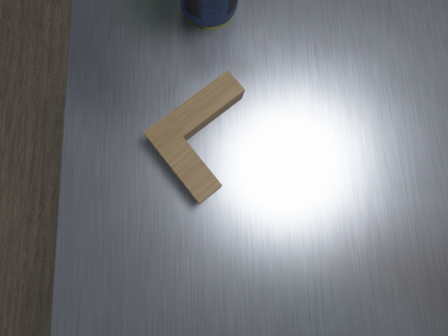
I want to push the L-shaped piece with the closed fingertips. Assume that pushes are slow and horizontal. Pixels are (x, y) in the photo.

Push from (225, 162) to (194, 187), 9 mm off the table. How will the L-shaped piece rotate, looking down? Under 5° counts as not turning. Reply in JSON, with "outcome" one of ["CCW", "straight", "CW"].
{"outcome": "CW"}
